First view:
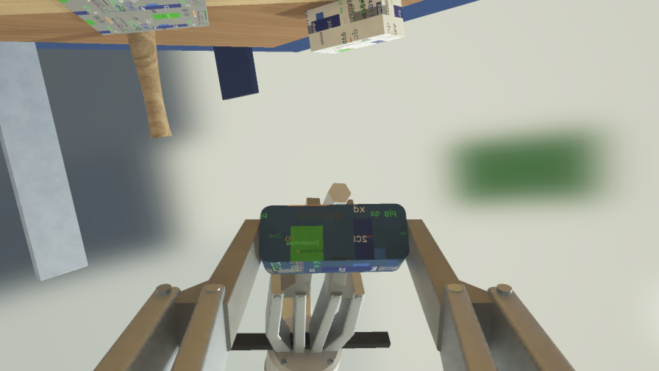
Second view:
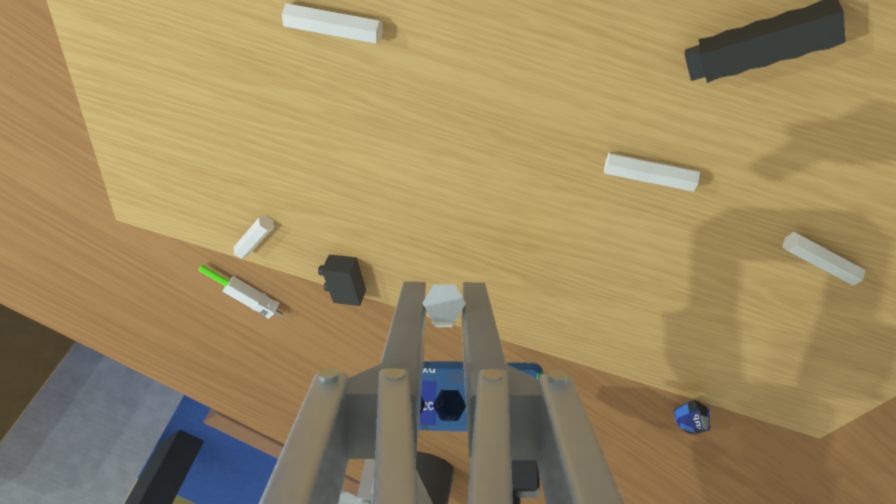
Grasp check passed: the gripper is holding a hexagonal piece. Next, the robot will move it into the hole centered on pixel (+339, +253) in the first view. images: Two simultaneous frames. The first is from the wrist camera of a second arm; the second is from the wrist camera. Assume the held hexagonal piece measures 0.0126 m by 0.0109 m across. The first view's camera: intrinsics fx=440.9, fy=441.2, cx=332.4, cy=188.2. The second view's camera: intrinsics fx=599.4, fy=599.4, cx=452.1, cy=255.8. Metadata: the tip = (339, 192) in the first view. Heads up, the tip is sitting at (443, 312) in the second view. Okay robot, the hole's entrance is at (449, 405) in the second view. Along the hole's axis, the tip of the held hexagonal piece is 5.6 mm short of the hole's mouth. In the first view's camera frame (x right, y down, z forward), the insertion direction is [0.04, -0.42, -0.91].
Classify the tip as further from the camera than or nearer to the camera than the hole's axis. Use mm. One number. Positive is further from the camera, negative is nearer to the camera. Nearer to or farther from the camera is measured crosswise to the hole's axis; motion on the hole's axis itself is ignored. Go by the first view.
34.2

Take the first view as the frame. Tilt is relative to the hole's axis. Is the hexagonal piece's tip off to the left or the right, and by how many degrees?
The right, 8°

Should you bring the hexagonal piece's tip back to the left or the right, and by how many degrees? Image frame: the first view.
The left, 8°

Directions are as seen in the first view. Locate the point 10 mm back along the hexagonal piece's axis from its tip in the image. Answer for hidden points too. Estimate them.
(335, 200)

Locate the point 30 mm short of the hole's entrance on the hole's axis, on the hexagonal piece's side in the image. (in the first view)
(336, 269)

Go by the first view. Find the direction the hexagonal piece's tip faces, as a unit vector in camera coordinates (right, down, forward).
[0.18, -0.42, -0.89]

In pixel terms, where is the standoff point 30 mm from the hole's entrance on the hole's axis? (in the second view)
(436, 413)

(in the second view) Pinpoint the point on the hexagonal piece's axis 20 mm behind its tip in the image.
(443, 309)

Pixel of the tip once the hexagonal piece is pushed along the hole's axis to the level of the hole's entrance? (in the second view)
(445, 312)

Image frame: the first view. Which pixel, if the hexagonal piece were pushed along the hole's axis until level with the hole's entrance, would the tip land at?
(340, 188)

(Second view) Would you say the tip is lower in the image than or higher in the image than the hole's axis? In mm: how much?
34.4 mm higher
